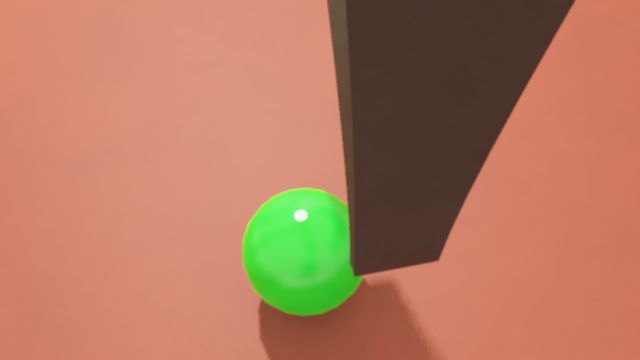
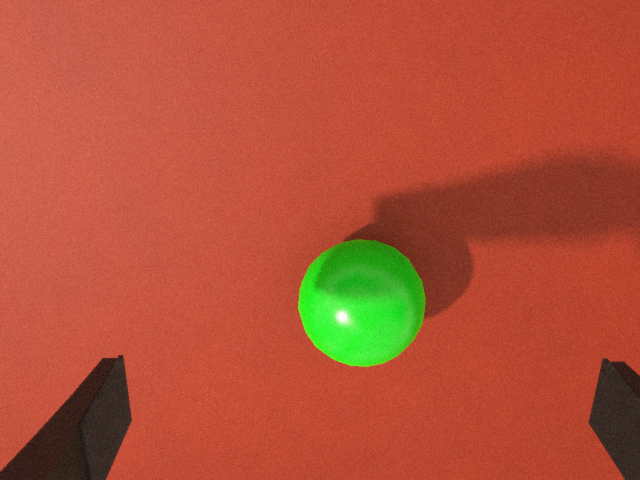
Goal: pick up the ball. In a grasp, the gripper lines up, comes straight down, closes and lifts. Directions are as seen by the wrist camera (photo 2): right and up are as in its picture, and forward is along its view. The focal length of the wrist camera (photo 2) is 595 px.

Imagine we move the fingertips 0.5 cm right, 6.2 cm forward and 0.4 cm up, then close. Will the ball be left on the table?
No

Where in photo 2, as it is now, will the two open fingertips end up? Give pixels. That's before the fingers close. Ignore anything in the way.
[209, 325] and [515, 327]

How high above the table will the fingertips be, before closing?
2.1 cm

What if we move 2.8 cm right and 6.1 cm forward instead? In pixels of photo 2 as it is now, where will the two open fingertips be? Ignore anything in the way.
[286, 337] and [593, 339]

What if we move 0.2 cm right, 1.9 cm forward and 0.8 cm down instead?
[161, 401] and [565, 403]

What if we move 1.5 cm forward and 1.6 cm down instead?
[149, 445] and [564, 447]

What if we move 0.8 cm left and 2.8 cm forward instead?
[131, 359] and [509, 362]

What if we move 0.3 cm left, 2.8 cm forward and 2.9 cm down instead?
[150, 476] and [529, 478]

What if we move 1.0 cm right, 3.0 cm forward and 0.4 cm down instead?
[208, 374] and [579, 376]
